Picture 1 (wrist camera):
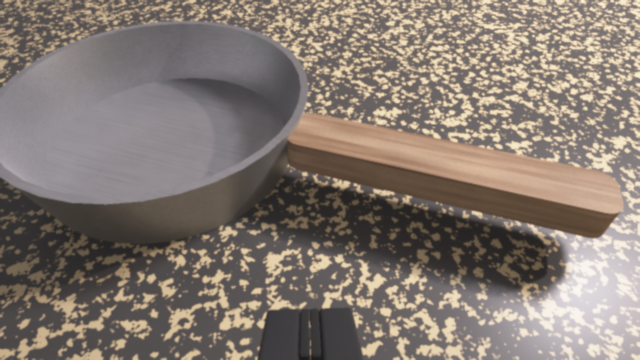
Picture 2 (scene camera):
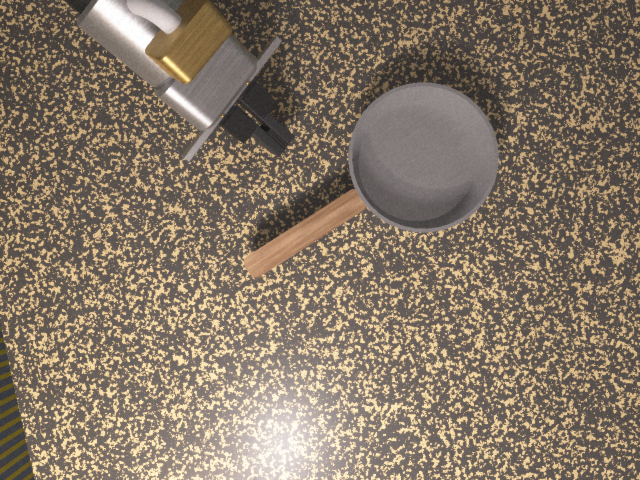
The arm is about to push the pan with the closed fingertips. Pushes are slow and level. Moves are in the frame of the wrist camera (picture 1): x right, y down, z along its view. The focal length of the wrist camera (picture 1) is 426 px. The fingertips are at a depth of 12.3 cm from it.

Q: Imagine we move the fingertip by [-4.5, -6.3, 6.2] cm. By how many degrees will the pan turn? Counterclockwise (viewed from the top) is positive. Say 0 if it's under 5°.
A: 0
